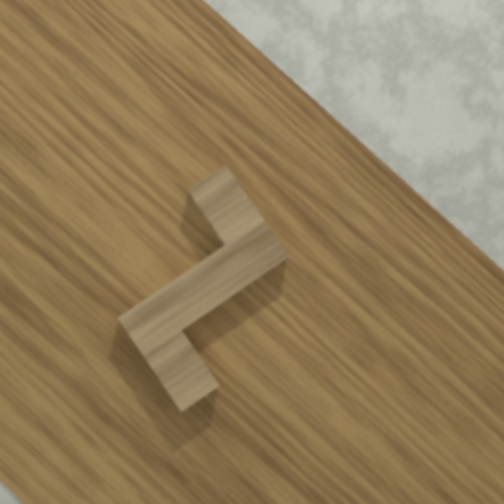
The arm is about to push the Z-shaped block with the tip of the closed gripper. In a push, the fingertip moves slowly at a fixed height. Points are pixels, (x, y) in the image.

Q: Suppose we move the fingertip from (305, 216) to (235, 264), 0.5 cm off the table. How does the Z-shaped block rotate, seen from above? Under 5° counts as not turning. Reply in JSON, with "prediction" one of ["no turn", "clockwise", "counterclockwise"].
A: {"prediction": "no turn"}
